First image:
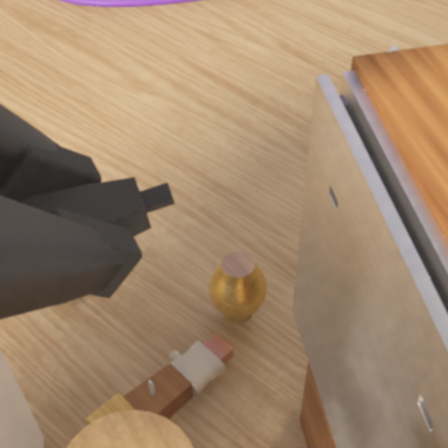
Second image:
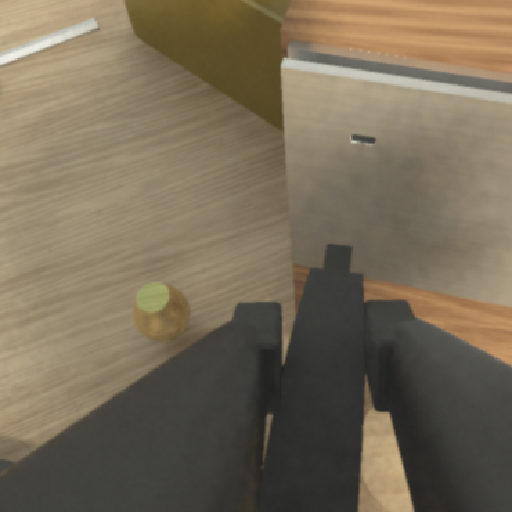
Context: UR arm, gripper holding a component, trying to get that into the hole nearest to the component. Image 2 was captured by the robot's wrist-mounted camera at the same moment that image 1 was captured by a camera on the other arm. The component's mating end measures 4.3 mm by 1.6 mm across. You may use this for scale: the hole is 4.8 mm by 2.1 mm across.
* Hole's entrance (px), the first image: (333, 197)
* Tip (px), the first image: (171, 193)
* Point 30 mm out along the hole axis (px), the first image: (172, 222)
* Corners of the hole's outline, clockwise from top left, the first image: (330, 184), (337, 202), (336, 210), (328, 192)
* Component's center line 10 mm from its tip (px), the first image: (114, 211)
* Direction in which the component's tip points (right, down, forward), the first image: [0.95, -0.32, 0.06]
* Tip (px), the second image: (339, 246)
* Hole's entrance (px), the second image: (363, 139)
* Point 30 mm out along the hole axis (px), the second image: (332, 270)
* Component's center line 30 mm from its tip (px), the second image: (315, 442)
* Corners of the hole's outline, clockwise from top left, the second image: (351, 134), (375, 138), (374, 145), (350, 141)
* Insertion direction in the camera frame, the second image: [0.23, -0.84, 0.49]
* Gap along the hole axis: 30 mm
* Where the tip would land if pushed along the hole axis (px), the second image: (371, 111)
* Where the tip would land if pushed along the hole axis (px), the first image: (339, 167)
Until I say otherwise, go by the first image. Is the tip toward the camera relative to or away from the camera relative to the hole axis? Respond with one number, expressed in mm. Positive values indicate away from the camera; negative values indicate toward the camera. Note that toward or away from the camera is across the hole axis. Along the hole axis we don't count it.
-6
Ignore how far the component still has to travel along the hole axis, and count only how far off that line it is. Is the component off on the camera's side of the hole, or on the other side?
the camera's side
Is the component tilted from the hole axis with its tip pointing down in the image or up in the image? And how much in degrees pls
Up, 9 degrees
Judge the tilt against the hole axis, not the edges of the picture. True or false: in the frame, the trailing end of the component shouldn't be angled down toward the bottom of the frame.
True
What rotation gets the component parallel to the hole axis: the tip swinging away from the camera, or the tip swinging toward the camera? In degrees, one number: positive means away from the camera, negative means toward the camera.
2
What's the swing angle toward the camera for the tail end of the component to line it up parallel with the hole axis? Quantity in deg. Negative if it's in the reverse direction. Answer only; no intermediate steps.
2
